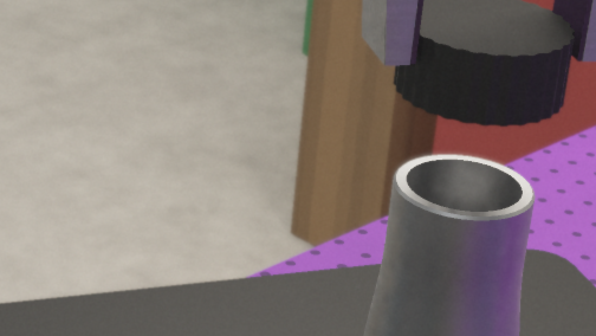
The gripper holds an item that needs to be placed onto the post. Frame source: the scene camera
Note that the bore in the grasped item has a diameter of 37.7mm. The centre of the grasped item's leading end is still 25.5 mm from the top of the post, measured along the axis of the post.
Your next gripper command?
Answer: It's lined up and straight, so guide it straight on.
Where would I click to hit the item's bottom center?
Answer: [478, 91]
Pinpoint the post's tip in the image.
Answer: [464, 184]
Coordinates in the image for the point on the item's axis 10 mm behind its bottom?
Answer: [484, 52]
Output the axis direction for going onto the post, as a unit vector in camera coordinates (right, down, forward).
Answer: [-0.11, 0.88, 0.47]
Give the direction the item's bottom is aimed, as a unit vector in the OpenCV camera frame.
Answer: [-0.10, 0.88, 0.46]
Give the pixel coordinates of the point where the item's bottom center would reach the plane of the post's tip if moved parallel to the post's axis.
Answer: [464, 185]
